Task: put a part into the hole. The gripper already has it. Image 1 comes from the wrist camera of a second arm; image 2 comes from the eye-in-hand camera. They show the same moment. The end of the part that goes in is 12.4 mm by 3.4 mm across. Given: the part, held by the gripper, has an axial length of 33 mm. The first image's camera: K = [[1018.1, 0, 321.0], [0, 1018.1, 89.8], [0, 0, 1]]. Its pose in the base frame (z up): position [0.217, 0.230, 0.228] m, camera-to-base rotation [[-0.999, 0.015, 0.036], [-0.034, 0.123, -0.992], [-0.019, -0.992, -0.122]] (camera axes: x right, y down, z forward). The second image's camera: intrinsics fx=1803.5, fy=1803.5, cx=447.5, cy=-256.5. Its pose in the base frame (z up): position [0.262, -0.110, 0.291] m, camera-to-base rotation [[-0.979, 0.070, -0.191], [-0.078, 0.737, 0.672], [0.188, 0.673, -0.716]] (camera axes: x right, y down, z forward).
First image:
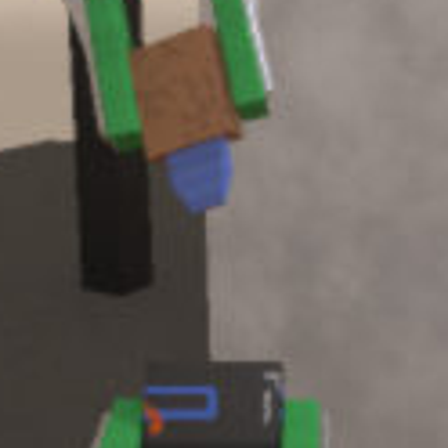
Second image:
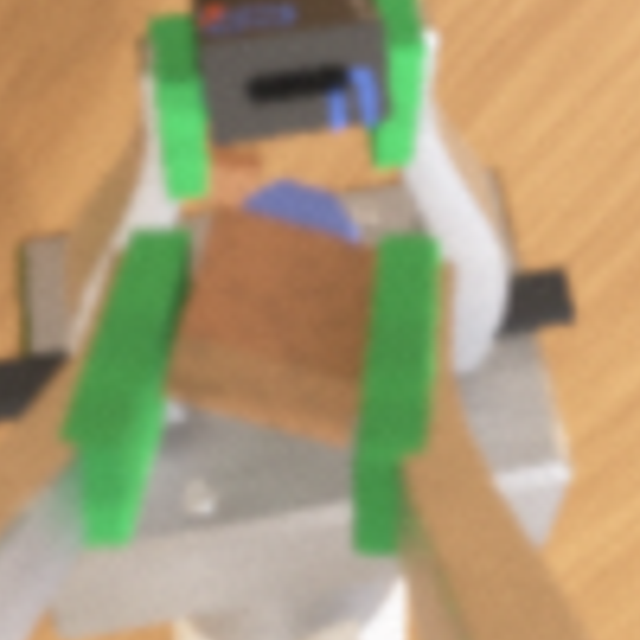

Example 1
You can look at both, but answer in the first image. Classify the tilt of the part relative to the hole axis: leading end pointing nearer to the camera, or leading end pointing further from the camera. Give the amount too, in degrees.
1 deg further

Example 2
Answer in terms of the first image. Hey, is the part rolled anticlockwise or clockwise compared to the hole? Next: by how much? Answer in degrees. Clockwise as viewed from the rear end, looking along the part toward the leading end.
20 deg clockwise

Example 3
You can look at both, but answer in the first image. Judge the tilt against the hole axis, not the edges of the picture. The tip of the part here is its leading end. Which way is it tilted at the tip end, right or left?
right

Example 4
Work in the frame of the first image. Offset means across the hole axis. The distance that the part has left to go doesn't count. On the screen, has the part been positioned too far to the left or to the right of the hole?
It has been positioned too far to the left.

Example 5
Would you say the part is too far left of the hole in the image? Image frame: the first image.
Yes

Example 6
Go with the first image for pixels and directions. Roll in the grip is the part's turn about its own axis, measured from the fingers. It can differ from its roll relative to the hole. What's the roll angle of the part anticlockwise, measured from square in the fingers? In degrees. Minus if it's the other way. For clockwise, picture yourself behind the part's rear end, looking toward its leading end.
-16

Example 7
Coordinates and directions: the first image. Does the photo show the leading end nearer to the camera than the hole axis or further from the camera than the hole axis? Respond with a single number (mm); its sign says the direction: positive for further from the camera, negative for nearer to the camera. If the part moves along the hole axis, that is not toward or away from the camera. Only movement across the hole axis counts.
0.7

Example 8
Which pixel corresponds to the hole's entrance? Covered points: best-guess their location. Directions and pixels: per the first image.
[217, 367]

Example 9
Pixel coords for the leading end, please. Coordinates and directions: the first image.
[208, 208]

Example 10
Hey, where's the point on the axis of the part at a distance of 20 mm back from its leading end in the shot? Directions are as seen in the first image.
[186, 105]

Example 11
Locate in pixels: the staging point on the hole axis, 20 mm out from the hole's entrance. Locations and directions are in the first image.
[222, 250]

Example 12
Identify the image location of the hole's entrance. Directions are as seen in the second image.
[298, 84]

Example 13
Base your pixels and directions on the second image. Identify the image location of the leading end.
[304, 192]

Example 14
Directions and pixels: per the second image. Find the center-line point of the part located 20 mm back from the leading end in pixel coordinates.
[281, 304]

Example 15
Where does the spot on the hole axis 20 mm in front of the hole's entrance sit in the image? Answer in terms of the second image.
[321, 158]

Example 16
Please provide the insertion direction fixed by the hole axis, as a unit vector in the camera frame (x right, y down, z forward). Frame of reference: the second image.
[-0.20, -0.23, 0.95]

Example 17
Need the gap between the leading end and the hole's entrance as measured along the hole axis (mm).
27.8

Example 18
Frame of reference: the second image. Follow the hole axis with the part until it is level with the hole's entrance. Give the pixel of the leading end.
[275, 84]

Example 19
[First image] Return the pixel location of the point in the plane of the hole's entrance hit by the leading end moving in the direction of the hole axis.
[201, 367]

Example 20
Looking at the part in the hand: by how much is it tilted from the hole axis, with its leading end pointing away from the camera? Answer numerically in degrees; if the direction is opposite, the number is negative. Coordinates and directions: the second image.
0

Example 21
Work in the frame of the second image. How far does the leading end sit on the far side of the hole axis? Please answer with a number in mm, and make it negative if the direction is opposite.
-0.9

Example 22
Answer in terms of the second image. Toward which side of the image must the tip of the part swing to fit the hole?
Left
